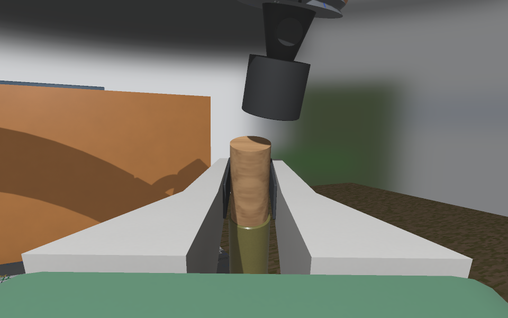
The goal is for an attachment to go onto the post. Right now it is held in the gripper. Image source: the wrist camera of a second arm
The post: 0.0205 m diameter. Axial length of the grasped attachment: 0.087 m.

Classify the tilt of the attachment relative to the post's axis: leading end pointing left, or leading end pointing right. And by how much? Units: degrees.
Left, 8°
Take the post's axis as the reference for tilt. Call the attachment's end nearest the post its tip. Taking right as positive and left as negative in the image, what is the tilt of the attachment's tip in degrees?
-8°
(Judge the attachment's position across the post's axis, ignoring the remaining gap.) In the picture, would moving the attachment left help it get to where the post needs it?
Yes
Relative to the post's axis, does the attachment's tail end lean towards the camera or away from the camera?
Away
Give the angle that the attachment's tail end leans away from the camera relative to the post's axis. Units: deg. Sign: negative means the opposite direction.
5
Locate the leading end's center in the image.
(270, 113)
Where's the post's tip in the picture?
(250, 143)
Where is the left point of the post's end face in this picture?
(229, 142)
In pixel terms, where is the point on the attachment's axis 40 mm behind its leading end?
(286, 22)
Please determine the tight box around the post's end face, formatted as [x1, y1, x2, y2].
[229, 135, 271, 151]
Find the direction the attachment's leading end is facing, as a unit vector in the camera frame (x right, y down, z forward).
[-0.16, 0.93, 0.34]
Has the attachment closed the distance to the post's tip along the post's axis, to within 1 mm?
No
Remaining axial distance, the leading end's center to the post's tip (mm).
15 mm
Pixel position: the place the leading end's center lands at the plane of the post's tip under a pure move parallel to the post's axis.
(269, 143)
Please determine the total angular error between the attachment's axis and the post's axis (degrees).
9°
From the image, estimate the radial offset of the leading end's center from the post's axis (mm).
9 mm
